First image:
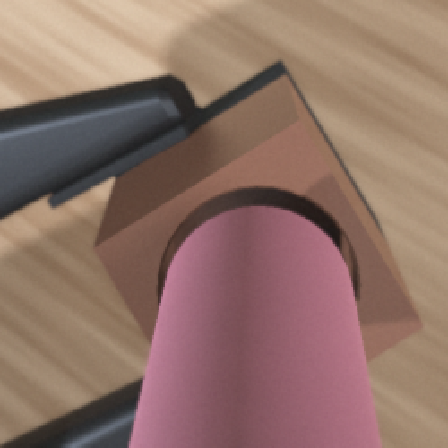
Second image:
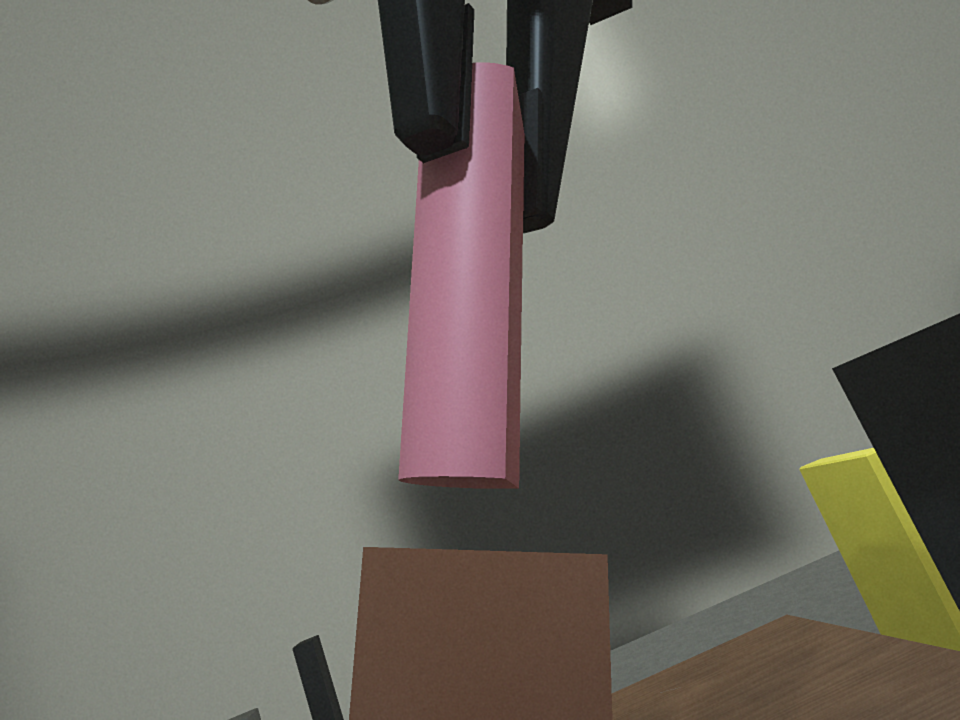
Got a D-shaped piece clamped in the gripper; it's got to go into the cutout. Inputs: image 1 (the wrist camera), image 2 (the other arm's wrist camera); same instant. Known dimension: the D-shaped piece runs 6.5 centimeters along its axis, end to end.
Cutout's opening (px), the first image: [259, 287]
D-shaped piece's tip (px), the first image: [258, 301]
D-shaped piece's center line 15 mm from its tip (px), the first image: [257, 364]
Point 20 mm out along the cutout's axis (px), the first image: [266, 360]
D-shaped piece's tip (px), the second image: [471, 483]
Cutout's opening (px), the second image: [484, 553]
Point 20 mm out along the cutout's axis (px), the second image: [487, 417]
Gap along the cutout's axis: 10.1 mm
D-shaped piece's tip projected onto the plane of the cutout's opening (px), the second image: [469, 553]
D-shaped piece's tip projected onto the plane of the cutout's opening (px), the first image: [255, 269]
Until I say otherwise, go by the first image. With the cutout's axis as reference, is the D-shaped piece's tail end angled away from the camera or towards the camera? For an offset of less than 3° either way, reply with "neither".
neither
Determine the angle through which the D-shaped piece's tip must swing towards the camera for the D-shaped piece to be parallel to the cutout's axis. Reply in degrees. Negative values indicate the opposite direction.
-1
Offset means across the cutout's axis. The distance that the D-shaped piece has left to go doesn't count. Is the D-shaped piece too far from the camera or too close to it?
Too close to the camera, by 2.3 mm.
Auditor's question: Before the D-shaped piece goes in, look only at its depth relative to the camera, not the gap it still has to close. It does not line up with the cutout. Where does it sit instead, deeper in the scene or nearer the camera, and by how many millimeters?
Nearer the camera, 2.3 mm
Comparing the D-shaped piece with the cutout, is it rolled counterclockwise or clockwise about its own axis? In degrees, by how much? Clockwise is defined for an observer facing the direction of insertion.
9° clockwise
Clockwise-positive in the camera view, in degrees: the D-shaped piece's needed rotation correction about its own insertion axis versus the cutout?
-9°
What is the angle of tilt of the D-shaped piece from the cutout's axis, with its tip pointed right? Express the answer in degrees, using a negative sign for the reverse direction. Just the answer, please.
3
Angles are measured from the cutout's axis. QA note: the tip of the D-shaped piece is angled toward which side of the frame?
Right
